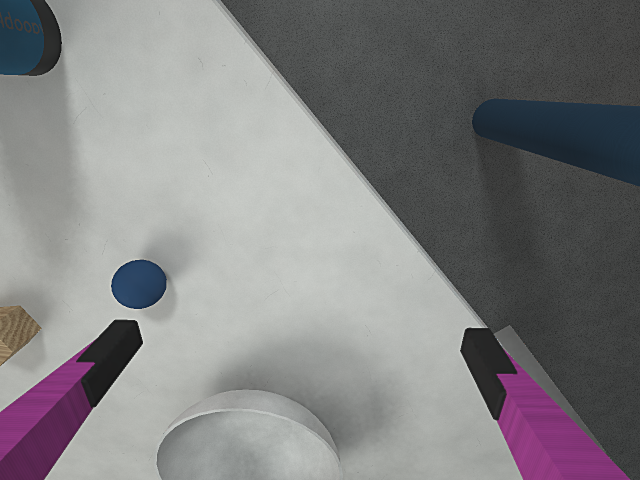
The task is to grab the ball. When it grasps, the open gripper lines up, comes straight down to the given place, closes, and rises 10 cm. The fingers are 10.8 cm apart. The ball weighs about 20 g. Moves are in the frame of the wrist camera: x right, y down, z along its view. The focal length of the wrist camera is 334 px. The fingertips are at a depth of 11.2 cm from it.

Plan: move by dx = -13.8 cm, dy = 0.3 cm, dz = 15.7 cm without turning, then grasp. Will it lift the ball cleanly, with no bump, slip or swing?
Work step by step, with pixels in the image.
Open fingertips: (73, 282) and (205, 285)
Their height above the table: 2.4 cm
Way in: clear.
The fingers overlap it by 1.6 cm from their tips.
Width at the pads: 3.8 cm
Once gripped, the pads press on it about 10° from head-on.
Weight: about 20 g
Center of mass: (139, 284), 0.3 cm horizontally from the middle of where it's gripped
The pads can hold that.
Answer: Yes
